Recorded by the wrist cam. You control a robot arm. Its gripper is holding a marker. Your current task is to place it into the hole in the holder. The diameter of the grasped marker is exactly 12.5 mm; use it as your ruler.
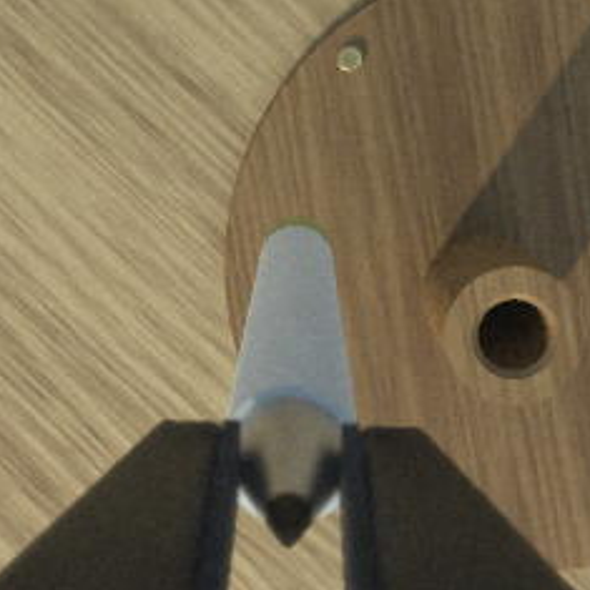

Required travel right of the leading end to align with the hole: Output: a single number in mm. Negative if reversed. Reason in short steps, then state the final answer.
Leading end at (296, 249), hole at (515, 336)
Gap along the axis ≈ 1.9 mm
Pushed straight in, it lands at (296, 247)
Its miss has a component of 219.2 px left
Scale that way ≈ 5.37 px/mm
Offset = 219.2 / 5.37 = 40.8 mm
Answer: +40.8

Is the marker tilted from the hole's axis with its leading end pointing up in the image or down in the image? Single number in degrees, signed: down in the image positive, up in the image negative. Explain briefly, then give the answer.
Leading end at (296, 249)
50 mm back along its center line: (295, 298)
If it were straight, that would be at (295, 298)
The difference has a component of 0.0 px down in the image
At about 6.75 px/mm, that's 0.0 / 6.75 = 0.0 mm
Its back end leans asin(0.0 / 50) = 0° that way
Answer: 0

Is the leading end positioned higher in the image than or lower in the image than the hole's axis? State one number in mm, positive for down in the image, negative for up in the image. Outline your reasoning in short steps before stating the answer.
Leading end at (296, 249), hole at (515, 336)
Gap along the axis ≈ 1.9 mm
Pushed straight in, it lands at (296, 247)
Its miss has a component of 88.6 px up in the image
Scale that way ≈ 5.31 px/mm
Offset = 88.6 / 5.31 = 16.7 mm
Answer: -16.7
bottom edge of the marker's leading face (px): (296, 277)
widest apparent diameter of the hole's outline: 73 px
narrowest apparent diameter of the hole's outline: 71 px
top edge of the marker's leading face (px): (296, 220)
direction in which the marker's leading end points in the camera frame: [0.00, -0.08, 1.00]
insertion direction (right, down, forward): [0.00, -0.08, 1.00]
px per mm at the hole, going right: 5.4
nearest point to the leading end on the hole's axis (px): (516, 338)
